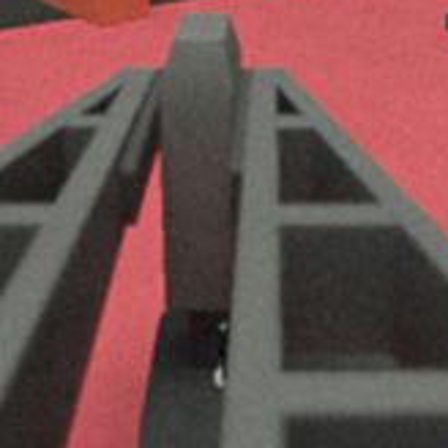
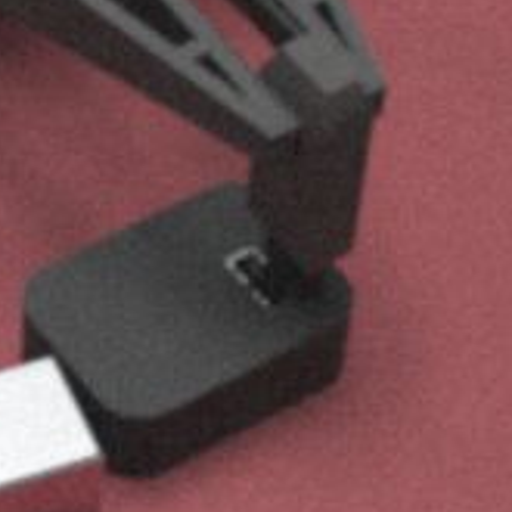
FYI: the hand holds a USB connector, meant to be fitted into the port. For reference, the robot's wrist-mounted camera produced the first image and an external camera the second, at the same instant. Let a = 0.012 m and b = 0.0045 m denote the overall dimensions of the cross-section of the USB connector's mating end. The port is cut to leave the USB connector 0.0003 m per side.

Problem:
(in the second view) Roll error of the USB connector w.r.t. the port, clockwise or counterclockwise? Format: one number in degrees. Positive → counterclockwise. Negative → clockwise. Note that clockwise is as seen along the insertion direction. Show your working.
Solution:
Across its tip, its midline runs from [281, 281] to [303, 271]
Matched to the port, that would run from [282, 281] to [303, 271]
So it's rolled about 1° clockwise
So: -1
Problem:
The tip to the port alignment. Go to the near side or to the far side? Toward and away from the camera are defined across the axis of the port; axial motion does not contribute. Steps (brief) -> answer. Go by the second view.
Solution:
The second view: tip at [292, 276], port at [261, 279]
The first view: tip at [207, 341], port at [238, 353]
Let g be the gap along the axis, d the offset away from the second view's camera, and s the offset to the right in the second view
s ≈ 5.2 mm
In the second view it looks 1.0 mm out along the axis: 0.67 g + 0.75 d - 0.01 s = 1.0
In the first view it looks 1.8 mm out along the axis: 0.77 g - 0.47 d + 0.43 s = 1.8
Solving: g = 0.2 mm, d = 1.2 mm
So: near side
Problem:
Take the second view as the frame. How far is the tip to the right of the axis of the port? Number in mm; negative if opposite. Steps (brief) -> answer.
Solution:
Tip at [292, 276], port at [261, 279]
Gap along the axis ≈ 0.2 mm
Pushed straight in, it lands at [292, 276]
Its miss has a component of 30.6 px right
Scale that way ≈ 5.83 px/mm
Offset = 30.6 / 5.83 = 5.2 mm
So: 5.2
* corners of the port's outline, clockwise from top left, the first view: [223, 325], [256, 324], [256, 383], [219, 384]
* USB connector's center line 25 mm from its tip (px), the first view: [204, 192]
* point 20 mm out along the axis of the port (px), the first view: [238, 233]
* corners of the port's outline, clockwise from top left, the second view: [228, 262], [252, 250], [295, 296], [270, 308]
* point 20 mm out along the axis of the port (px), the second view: [270, 198]
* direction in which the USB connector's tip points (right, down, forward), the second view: [0.00, 0.56, 0.83]
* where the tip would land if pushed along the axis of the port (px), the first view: [207, 342]
